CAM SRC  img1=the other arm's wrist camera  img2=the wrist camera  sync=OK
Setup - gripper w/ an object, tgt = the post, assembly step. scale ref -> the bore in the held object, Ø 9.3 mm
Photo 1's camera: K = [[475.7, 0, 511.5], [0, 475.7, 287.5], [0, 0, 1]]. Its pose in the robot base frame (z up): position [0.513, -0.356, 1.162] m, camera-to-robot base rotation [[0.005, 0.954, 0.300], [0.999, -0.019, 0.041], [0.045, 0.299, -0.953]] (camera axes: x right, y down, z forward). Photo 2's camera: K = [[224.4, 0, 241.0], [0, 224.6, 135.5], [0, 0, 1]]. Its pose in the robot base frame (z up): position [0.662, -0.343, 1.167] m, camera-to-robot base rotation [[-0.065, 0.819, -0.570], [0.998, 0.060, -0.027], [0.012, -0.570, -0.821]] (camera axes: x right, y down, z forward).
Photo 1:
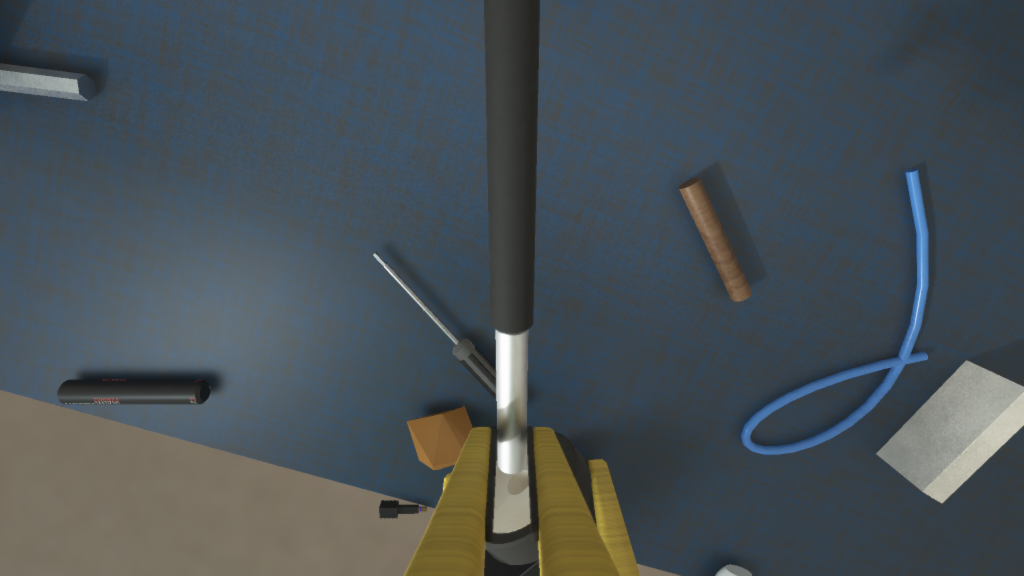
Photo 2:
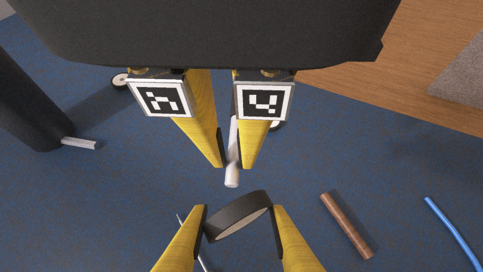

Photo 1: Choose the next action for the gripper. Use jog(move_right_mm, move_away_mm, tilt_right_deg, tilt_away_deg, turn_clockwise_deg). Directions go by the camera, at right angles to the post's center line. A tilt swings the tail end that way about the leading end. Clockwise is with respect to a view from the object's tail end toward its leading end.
jog(-2.3, -5.0, -33, -1, 0)

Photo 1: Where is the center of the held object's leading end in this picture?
(519, 482)

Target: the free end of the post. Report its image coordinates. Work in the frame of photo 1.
(512, 465)

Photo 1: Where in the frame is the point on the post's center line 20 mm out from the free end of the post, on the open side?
(512, 511)

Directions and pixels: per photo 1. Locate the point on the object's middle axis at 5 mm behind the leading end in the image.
(527, 491)

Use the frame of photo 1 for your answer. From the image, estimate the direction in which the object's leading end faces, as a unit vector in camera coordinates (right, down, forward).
[-0.55, -0.76, -0.36]

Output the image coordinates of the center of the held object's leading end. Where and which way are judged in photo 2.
(234, 208)

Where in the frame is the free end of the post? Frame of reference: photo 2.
(231, 186)

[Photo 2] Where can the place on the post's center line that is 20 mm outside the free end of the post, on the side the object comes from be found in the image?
(228, 220)

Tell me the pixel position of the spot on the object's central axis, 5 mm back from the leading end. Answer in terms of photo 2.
(238, 216)

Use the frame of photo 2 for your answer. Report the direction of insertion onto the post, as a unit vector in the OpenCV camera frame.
[0.07, -0.88, 0.47]

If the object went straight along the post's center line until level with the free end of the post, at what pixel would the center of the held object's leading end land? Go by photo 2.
(235, 188)

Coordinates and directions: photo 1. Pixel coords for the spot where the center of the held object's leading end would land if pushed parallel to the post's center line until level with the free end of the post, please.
(519, 453)
